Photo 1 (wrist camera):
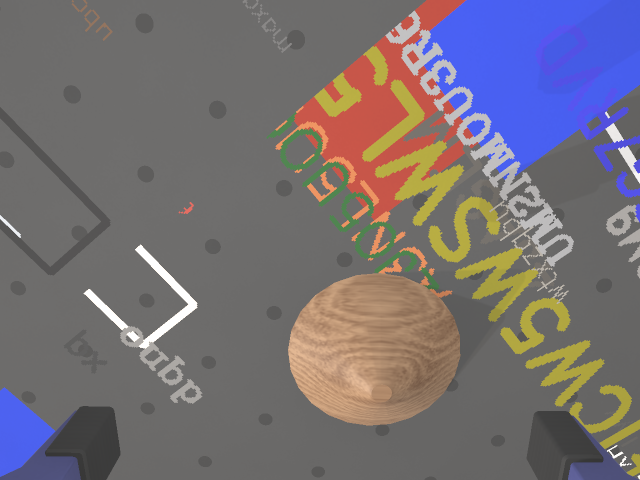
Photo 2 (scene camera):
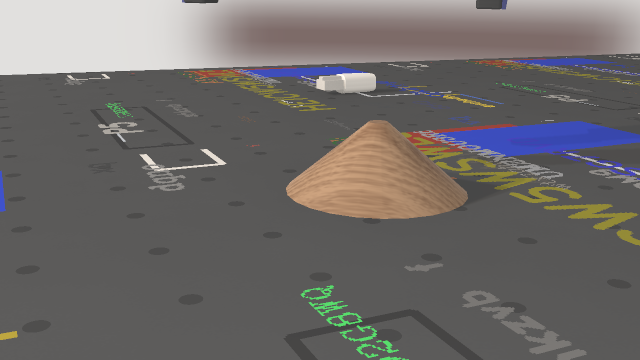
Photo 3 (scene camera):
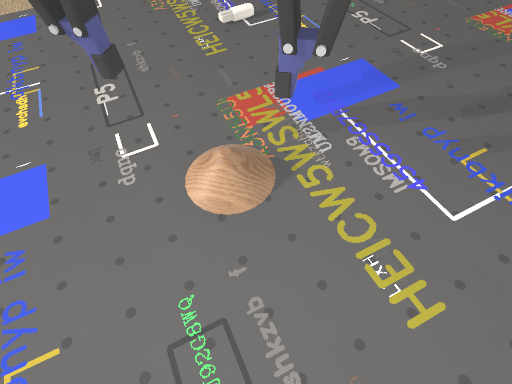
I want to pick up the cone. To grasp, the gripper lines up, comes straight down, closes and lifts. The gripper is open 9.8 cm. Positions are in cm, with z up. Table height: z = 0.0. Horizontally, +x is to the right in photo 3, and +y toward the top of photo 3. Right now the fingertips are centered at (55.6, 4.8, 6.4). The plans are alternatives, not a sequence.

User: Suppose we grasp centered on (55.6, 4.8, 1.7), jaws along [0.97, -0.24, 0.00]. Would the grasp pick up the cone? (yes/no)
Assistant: no

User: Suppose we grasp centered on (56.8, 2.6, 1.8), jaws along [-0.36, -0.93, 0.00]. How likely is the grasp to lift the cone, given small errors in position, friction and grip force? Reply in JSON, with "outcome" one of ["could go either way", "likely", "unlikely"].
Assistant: {"outcome": "unlikely"}

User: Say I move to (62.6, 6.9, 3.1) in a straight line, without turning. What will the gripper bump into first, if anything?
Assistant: Nothing
